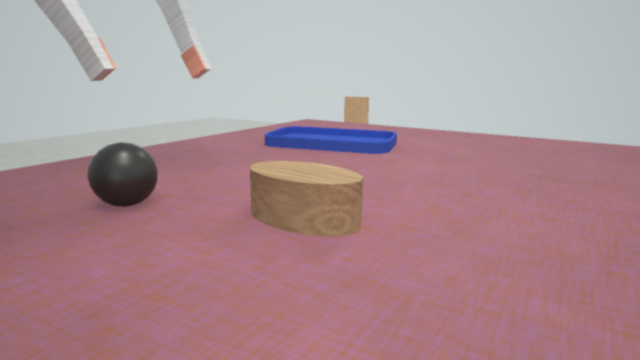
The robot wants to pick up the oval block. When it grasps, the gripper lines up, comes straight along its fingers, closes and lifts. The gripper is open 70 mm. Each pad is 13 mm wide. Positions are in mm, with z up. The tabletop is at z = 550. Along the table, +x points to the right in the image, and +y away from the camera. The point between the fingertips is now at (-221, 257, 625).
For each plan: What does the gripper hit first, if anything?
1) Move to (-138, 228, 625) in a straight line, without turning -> Nothing
